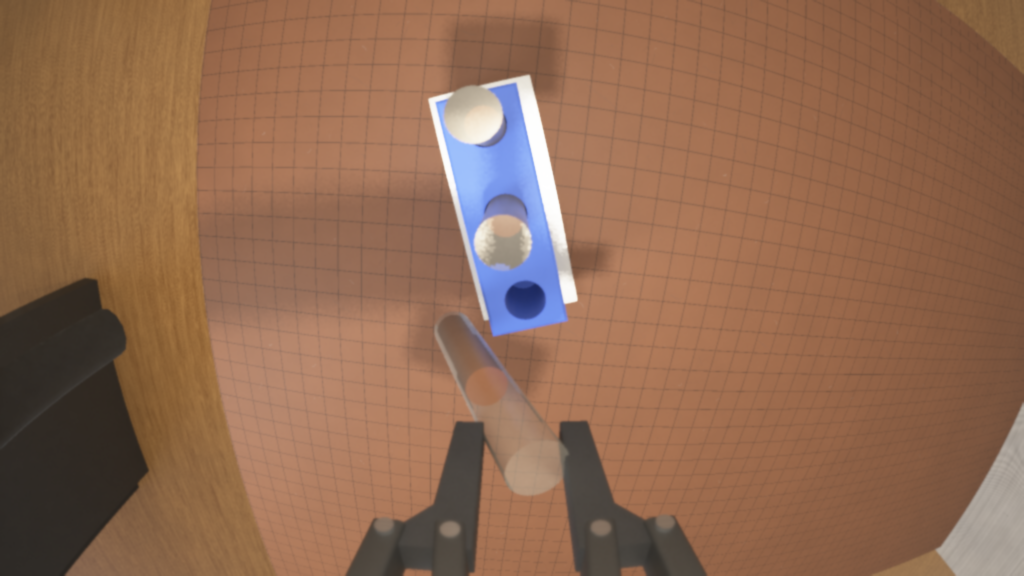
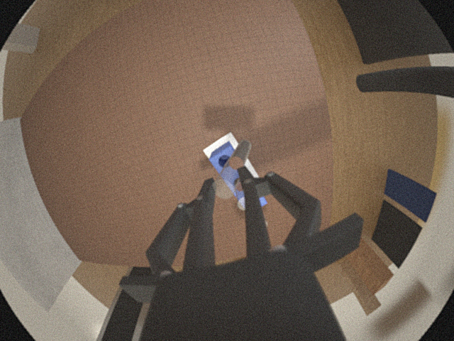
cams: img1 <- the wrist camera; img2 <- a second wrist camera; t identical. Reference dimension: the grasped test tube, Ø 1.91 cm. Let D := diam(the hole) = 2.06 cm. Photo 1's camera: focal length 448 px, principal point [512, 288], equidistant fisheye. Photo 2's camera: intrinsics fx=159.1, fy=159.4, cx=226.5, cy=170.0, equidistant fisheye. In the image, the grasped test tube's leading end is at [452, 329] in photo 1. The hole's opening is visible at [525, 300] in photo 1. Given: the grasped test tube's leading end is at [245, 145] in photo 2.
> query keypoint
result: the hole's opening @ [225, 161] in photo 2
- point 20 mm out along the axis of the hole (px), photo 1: [526, 314]
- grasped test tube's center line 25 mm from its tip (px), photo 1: [463, 347]
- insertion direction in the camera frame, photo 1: [0.00, -0.30, 0.95]
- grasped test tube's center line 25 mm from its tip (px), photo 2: [242, 151]
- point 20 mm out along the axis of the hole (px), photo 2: [225, 165]
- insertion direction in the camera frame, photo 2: [-0.03, -0.32, 0.95]
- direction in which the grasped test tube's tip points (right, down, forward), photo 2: [0.25, -0.45, 0.86]
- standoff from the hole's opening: 0.43 cm
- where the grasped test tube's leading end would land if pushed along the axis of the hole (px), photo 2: [244, 144]
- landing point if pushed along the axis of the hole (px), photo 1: [453, 325]
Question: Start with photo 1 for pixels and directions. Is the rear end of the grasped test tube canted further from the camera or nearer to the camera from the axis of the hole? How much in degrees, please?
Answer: 5 degrees nearer
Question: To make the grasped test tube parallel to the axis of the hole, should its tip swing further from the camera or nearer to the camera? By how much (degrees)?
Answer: 5 degrees nearer
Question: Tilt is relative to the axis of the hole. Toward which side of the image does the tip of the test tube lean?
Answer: Left
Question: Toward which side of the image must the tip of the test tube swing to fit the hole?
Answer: Right
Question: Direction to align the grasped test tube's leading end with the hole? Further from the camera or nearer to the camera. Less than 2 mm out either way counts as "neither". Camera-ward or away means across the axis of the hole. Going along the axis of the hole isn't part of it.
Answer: nearer
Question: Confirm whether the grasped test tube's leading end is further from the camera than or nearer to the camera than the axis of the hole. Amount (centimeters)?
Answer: 1.88 cm further
